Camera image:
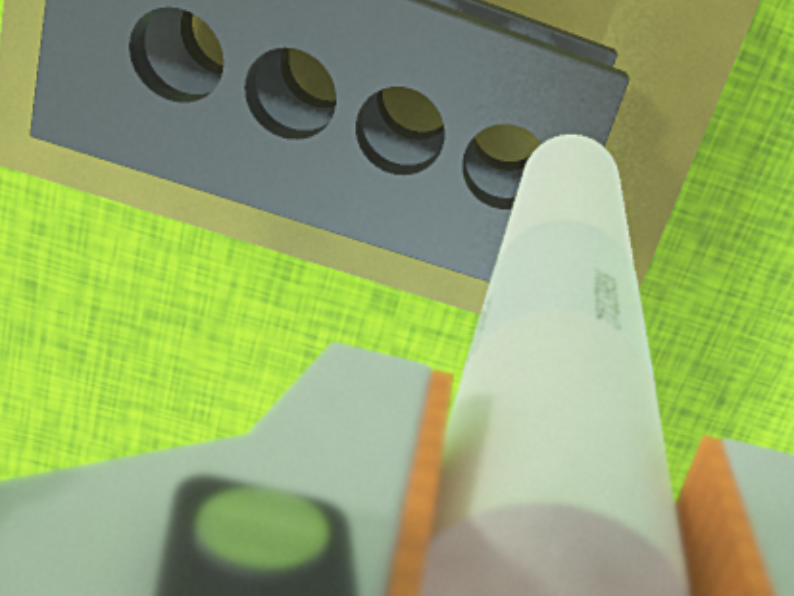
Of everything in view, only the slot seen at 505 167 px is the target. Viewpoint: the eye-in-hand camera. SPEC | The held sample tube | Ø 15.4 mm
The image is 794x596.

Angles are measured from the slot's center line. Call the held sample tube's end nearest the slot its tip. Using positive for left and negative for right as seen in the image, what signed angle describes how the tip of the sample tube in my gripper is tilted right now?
-3°

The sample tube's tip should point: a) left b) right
a

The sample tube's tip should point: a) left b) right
a

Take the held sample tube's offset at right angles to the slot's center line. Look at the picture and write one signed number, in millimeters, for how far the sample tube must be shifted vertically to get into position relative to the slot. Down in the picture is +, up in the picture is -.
+5.5 mm

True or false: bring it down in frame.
True

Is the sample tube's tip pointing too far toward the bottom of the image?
Yes

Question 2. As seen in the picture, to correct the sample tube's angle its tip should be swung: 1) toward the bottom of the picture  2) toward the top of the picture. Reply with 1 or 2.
2

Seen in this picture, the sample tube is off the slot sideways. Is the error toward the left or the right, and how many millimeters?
Toward the right, 11.3 mm
